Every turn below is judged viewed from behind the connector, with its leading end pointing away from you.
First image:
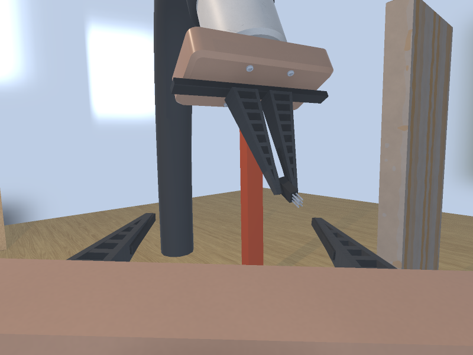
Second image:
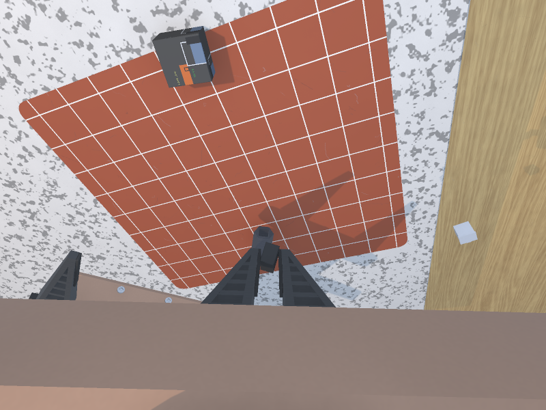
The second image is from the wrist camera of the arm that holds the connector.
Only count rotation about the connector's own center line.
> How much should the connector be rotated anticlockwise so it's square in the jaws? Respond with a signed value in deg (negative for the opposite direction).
16
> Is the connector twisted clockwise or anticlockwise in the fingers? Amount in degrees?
16 degrees clockwise
